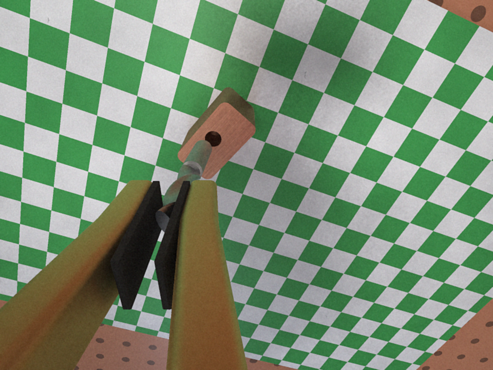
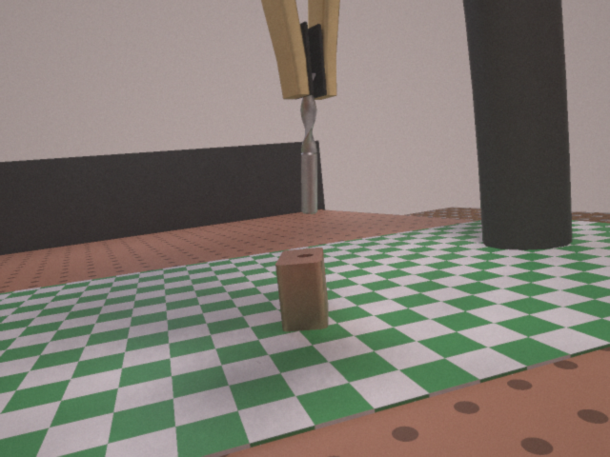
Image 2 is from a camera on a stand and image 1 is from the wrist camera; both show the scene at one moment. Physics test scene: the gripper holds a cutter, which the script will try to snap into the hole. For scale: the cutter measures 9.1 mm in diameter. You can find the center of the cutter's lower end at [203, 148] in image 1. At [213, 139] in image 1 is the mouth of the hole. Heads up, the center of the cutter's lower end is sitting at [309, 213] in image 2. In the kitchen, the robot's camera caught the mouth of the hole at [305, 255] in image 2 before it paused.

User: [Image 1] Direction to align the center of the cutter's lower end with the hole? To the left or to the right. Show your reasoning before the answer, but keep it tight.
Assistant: Leading end at [203, 148], hole at [213, 139]
Gap along the axis ≈ 24.9 mm
Pushed straight in, it lands at [208, 131]
Its miss has a component of 6.7 px to the left
Scale that way ≈ 1.75 px/mm
Offset = 6.7 / 1.75 = 3.8 mm
Answer: right

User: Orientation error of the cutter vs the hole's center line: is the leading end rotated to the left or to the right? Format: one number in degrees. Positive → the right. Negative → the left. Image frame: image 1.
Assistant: +3

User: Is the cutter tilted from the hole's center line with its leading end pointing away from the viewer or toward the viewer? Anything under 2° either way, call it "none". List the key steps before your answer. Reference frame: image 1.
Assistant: If it were straight, the cutter would be seen about 24° from end-on
It's seen about 19° from end-on
Its rear end leans 24 - 19 = 5° toward the viewer, so its leading end points away from the viewer
Answer: away

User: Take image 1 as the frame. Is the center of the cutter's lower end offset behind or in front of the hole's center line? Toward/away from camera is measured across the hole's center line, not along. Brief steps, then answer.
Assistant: Image 1: leading end at [203, 148], hole at [213, 139]
Image 2: leading end at [309, 213], hole at [305, 255]
Let g be the gap along the axis, d the offset away from image 1's camera, and s the offset to the right in image 1
s ≈ -3.8 mm
In image 1 it looks 5.7 mm out along the axis: 0.37 g + 0.93 d + 0.02 s = 5.7
In image 2 it looks 24.1 mm out along the axis: 0.98 g + 0.17 d - 0.07 s = 24.1
Solving: g = 25.0 mm, d = -3.7 mm
Answer: in front
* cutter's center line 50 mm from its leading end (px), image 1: [183, 187]
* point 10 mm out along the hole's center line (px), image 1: [211, 145]
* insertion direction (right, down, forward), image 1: [0.00, -0.49, 0.87]
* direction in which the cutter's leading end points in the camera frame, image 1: [0.02, -0.39, 0.92]
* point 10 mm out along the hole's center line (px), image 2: [303, 238]
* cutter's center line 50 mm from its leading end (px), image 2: [308, 123]
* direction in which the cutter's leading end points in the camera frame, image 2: [0.01, 0.98, 0.20]
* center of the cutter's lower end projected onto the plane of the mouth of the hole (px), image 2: [313, 255]
